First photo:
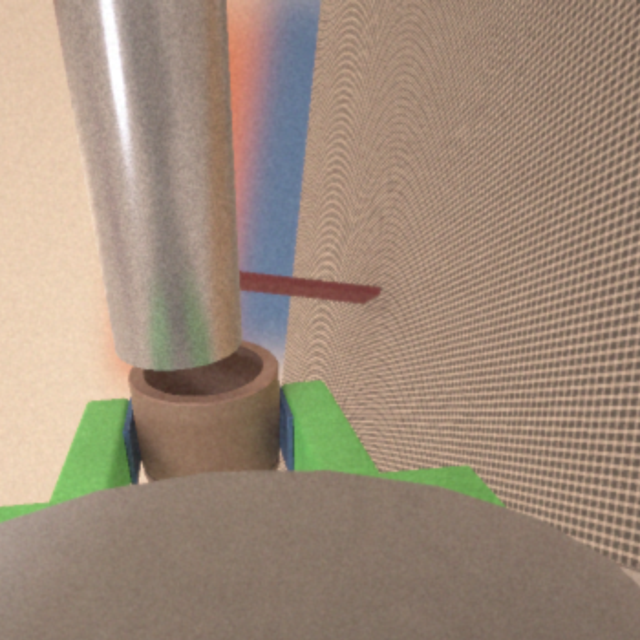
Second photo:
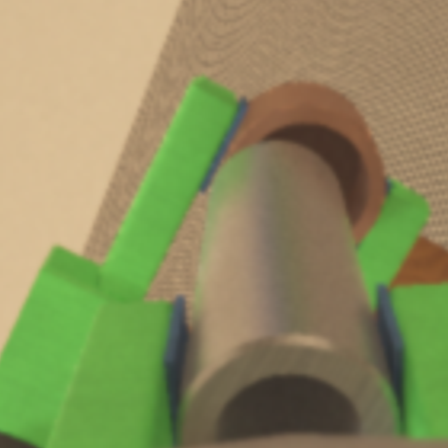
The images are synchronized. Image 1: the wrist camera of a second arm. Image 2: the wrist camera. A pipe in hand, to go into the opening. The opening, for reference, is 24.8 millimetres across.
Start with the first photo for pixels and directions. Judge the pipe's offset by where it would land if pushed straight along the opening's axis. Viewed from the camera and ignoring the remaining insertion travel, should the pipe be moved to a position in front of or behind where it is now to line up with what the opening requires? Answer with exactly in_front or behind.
behind
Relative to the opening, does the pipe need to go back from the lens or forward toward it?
Back from the lens, 3.8 mm.
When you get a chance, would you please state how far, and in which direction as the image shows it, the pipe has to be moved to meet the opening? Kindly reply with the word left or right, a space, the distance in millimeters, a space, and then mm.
right 4.3 mm
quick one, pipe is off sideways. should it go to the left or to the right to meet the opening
to the right
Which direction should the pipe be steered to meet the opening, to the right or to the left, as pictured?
It should be steered to the right.
